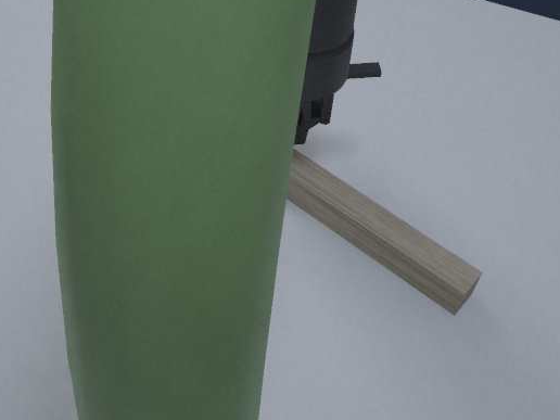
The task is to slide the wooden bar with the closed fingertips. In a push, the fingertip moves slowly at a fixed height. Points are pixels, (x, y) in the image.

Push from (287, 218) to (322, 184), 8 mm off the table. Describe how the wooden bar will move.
It slides, and turns clockwise by about 25° (seen from above).
